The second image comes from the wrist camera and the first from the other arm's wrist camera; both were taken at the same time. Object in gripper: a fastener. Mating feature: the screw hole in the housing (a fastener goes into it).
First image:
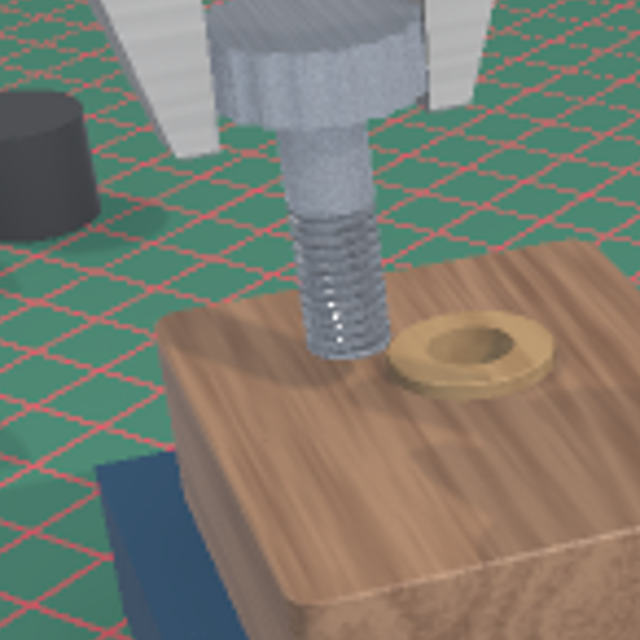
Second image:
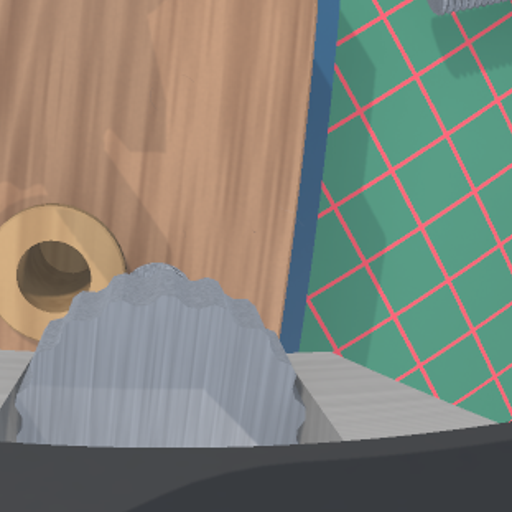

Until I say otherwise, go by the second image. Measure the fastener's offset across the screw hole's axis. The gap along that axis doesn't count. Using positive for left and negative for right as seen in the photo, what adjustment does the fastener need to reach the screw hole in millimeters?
+16.9 mm

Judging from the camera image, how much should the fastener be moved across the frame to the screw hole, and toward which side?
16.9 mm toward the left
